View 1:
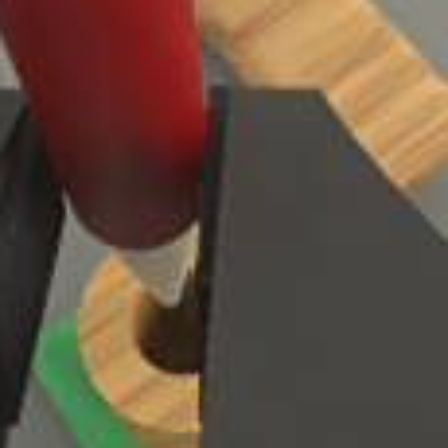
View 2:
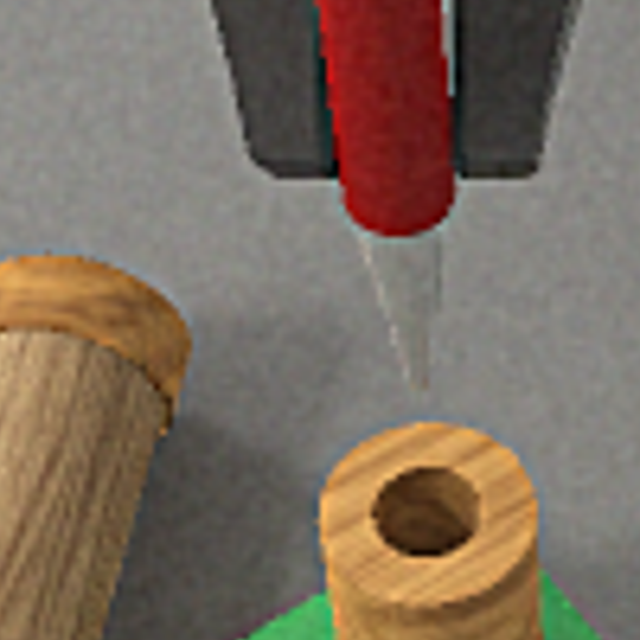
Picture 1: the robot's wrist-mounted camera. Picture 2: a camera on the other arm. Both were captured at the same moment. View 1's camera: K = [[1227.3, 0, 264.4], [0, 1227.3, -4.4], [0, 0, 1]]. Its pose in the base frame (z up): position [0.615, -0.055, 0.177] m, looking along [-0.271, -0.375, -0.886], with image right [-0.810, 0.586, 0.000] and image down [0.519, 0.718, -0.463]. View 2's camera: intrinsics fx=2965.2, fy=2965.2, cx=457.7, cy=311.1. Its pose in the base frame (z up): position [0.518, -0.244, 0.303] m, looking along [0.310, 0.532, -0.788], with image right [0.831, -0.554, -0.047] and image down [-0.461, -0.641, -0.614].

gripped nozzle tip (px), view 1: [169, 296]
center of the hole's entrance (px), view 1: [183, 321]
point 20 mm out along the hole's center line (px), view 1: [171, 274]
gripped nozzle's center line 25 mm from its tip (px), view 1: [147, 209]
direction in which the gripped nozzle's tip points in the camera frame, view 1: [0.00, 0.49, 0.87]
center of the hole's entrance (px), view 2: [427, 511]
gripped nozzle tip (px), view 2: [418, 383]
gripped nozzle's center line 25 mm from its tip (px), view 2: [403, 234]
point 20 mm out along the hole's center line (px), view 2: [416, 402]
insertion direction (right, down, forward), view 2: [0.05, 0.61, 0.79]
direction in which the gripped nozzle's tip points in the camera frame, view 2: [0.05, 0.59, 0.80]
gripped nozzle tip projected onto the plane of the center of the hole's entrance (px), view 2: [429, 494]
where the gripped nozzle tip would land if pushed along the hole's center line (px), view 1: [182, 341]
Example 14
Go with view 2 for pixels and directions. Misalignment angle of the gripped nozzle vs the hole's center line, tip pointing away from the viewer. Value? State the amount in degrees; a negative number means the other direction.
2
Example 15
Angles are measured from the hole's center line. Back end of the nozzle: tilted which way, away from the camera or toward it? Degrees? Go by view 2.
Toward the camera, 2°
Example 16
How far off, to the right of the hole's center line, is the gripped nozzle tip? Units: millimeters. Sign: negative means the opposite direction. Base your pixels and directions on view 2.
0
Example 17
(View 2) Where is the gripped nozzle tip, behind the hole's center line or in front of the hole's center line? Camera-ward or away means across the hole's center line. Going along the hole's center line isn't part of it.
behind
